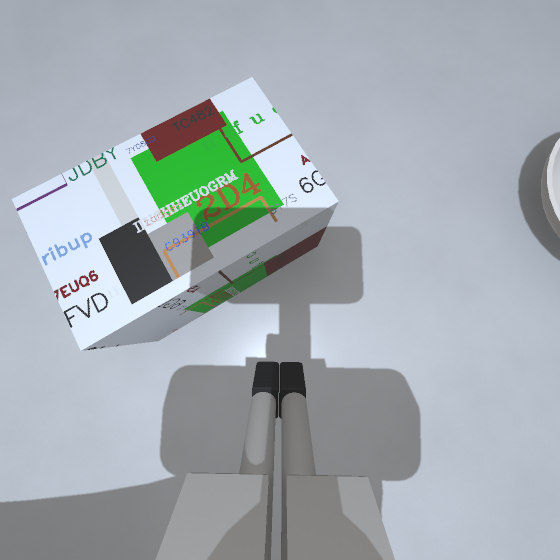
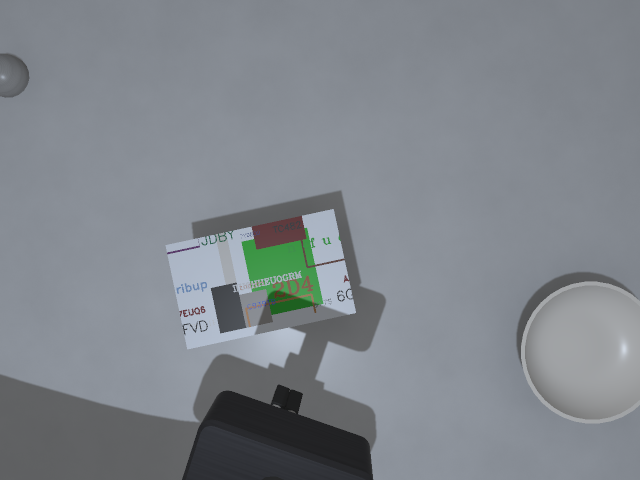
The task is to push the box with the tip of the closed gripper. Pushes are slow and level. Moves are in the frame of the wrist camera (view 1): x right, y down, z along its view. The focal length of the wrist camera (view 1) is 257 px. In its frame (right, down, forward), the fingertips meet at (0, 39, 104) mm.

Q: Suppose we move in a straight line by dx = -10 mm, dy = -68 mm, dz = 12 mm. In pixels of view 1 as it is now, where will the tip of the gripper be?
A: (258, 215)

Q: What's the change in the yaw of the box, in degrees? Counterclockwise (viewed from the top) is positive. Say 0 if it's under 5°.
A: 20

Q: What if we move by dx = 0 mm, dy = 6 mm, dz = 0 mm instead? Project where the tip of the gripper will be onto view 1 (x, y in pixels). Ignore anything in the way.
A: (279, 389)

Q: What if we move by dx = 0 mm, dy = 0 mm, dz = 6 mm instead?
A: (279, 370)
